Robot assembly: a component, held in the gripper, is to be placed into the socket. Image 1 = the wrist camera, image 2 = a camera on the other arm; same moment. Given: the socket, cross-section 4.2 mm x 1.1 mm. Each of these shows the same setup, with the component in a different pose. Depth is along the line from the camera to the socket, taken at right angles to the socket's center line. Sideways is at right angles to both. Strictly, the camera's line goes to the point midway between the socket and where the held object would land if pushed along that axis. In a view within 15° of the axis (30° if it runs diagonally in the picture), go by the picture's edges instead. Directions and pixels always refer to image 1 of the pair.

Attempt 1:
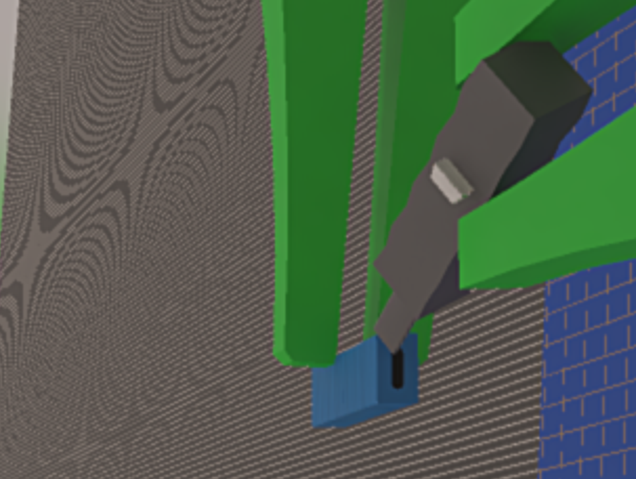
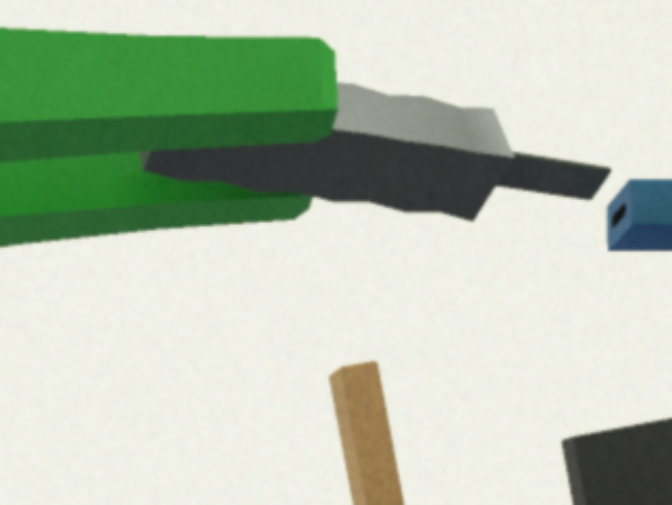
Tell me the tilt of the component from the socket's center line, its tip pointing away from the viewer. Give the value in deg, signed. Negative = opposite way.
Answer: -9
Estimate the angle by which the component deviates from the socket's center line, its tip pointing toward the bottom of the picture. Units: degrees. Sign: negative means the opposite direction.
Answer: +19
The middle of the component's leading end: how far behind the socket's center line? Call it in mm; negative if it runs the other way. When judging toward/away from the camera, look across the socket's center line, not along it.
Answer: -0.6
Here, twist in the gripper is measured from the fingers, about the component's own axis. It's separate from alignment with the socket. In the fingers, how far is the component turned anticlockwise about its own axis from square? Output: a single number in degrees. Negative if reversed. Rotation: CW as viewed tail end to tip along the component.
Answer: +28
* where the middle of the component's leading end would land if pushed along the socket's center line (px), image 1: (378,343)

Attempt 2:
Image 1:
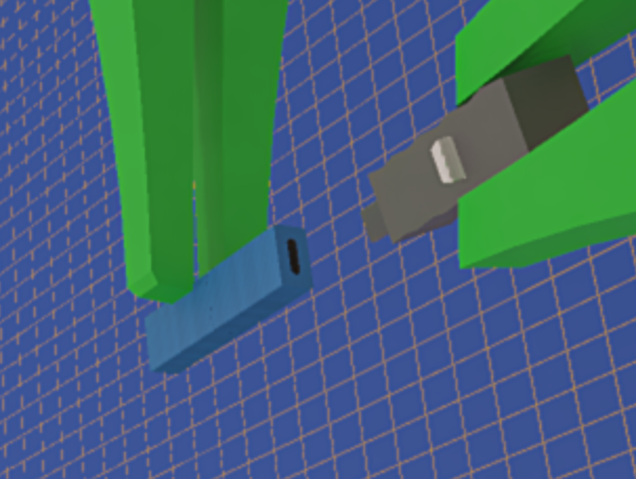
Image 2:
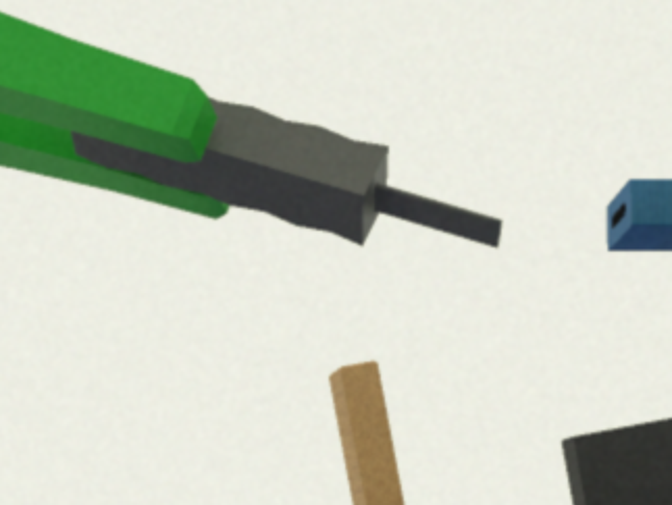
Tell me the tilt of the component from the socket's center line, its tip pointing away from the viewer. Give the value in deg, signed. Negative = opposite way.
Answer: +26
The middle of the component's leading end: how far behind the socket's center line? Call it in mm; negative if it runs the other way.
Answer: +0.5
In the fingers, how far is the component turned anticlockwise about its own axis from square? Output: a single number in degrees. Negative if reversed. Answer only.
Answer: +19
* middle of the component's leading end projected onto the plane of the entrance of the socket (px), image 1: (305,267)

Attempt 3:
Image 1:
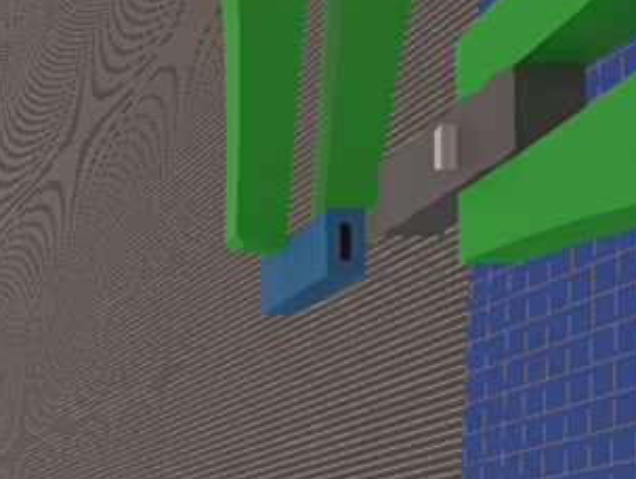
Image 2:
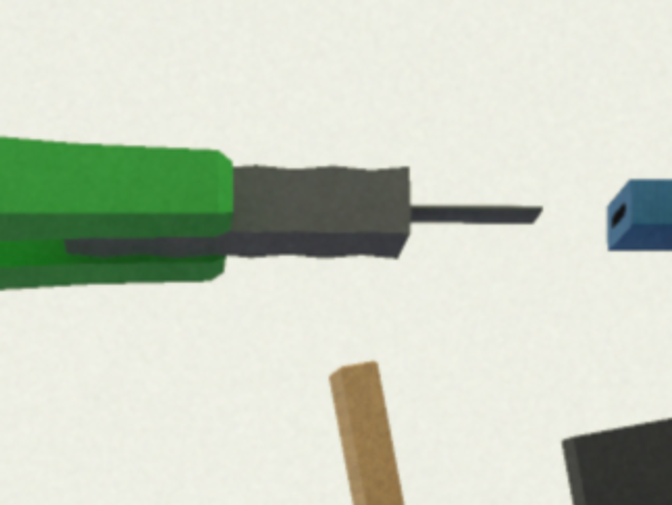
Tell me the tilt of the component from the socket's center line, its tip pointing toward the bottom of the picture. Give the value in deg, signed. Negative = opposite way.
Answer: 0
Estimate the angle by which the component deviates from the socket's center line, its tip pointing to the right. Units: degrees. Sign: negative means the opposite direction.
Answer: 0
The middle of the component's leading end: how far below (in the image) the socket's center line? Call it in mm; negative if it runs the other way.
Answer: 0.0
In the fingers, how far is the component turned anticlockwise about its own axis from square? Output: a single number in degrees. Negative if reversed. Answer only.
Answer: 0
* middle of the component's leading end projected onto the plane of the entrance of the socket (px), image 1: (345,241)

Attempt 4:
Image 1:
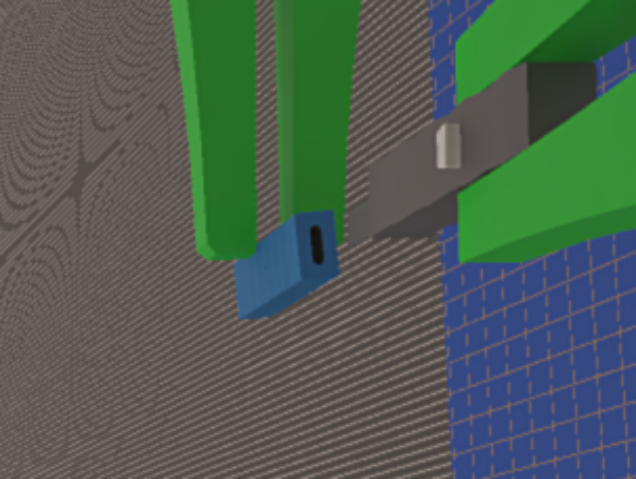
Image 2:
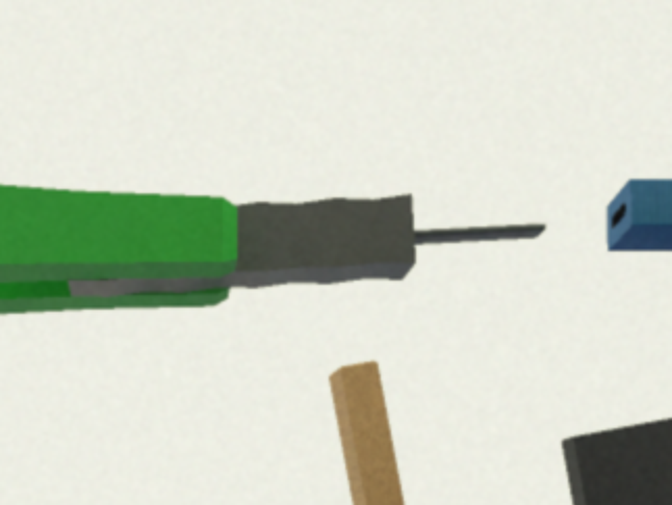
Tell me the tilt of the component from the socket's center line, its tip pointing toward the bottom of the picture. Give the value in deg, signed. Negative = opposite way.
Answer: +1
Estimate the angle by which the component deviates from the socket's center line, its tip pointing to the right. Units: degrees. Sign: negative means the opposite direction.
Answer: -4
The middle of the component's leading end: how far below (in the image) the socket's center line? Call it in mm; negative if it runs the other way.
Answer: -0.1
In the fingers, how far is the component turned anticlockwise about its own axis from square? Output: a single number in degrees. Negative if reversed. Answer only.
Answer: 0
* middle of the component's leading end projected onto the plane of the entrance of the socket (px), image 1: (330,243)

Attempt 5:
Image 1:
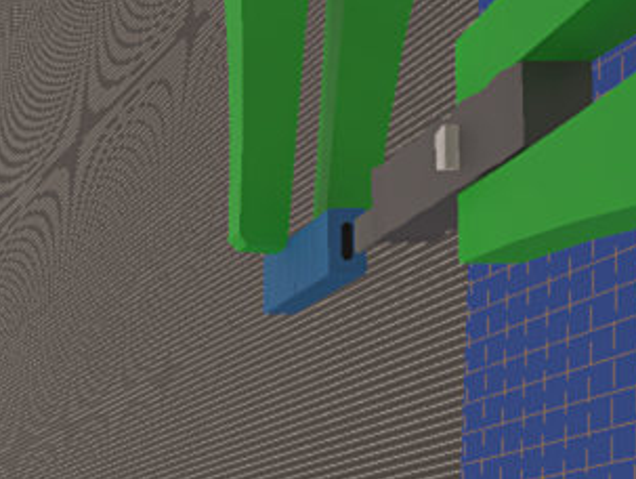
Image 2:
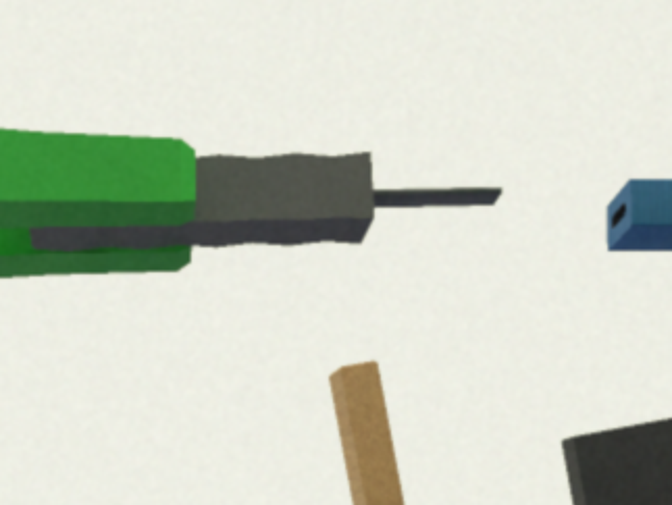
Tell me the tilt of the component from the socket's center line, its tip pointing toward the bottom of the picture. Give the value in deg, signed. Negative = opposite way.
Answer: +2
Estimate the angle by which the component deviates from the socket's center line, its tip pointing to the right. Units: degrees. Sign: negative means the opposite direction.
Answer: -2
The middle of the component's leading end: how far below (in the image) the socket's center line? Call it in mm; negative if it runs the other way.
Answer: +1.7
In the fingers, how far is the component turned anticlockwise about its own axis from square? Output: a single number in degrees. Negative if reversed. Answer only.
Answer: 0
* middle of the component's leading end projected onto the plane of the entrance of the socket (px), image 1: (326,256)
